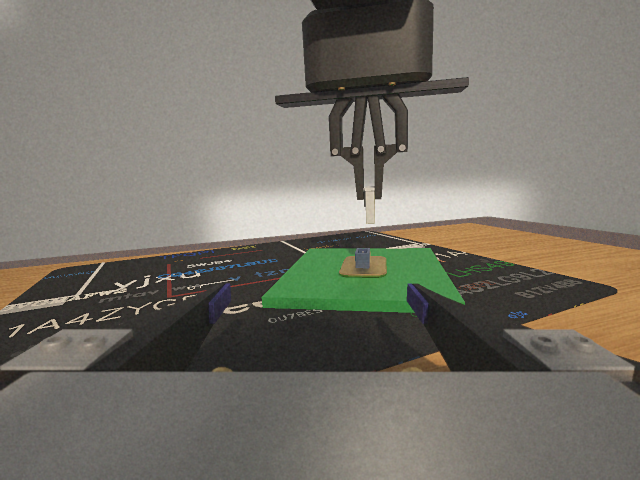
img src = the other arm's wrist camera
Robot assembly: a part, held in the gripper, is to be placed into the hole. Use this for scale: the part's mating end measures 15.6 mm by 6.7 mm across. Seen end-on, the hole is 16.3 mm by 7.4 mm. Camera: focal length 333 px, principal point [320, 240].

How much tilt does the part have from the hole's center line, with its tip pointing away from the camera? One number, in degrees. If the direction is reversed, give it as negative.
3
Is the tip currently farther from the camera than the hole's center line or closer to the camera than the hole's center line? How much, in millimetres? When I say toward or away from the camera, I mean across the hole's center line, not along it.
Hard to tell from this view: somewhere between 13 mm closer and 3 mm farther. I'd look again from closer, or from another side.
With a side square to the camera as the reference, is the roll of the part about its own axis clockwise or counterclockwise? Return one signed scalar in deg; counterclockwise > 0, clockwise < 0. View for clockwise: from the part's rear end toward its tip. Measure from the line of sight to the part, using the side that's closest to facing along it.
-2
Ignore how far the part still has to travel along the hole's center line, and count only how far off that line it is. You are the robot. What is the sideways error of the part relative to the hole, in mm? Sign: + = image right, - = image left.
+7 mm
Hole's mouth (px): [362, 250]
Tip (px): [370, 222]
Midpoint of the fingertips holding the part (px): [369, 198]
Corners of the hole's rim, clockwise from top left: [358, 248], [367, 248], [367, 252], [357, 252]
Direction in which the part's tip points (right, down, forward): [0.06, 0.97, 0.23]
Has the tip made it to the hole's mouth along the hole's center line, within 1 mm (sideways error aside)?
No
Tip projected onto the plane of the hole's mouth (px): [371, 250]
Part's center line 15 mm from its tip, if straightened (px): [370, 203]
